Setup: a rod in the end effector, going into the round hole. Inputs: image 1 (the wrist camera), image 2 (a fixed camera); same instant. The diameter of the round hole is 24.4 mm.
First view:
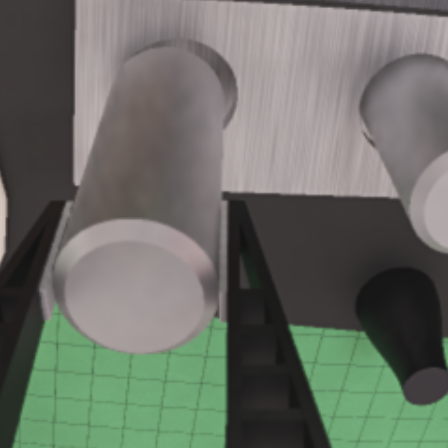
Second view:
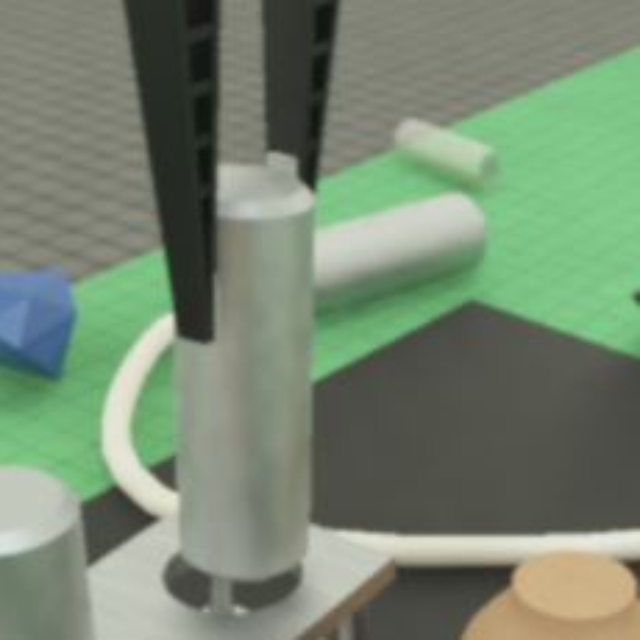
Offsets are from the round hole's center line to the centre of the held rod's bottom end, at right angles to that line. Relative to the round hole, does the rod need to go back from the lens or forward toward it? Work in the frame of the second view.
Forward toward the lens, 0.9 mm.

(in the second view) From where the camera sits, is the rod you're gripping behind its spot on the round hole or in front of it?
Behind

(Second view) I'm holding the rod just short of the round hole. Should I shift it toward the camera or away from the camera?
I should shift it toward the camera.

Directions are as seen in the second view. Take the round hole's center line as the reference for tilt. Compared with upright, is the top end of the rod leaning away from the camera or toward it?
away

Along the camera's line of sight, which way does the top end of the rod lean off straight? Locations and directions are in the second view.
Away from the camera

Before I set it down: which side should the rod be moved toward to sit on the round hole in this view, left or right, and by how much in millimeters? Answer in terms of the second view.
Left, 2.2 millimeters

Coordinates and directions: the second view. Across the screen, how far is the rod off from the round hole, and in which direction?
2.2 mm to the right

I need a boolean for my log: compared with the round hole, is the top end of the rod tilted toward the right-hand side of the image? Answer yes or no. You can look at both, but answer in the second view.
yes

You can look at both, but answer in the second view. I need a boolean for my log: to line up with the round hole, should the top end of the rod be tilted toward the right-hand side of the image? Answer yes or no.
no
